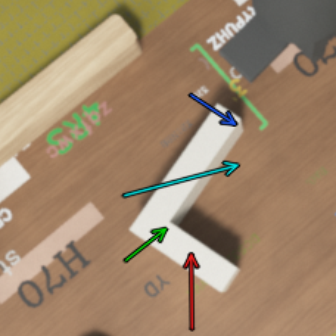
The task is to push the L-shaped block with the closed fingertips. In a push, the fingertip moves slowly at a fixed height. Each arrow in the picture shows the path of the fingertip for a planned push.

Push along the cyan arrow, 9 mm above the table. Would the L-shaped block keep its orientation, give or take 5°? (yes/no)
no
